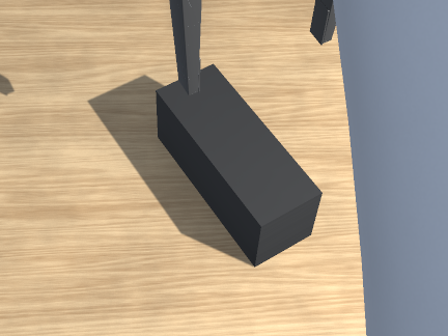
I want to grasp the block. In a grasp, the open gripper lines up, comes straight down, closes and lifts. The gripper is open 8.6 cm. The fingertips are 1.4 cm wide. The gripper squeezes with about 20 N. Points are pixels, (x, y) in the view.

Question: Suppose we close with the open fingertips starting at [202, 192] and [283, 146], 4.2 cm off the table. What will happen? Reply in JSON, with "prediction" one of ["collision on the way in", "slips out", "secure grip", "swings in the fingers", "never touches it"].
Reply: {"prediction": "secure grip"}
